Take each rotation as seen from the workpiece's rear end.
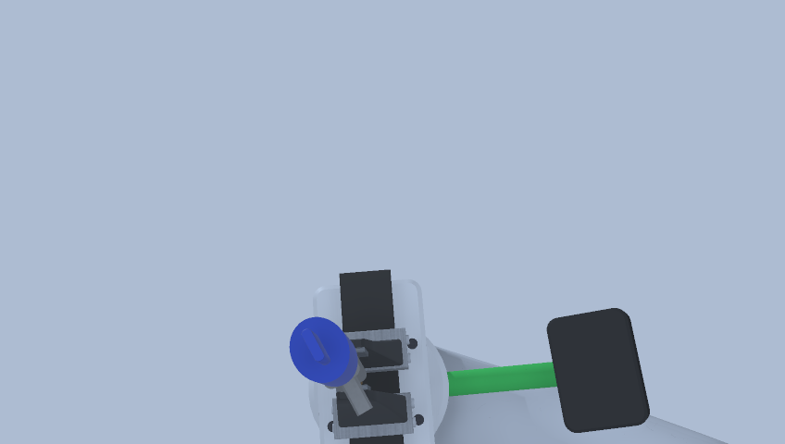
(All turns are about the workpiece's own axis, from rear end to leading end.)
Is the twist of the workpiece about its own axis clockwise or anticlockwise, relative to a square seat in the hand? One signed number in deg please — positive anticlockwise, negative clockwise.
-25
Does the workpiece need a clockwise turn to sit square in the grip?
no
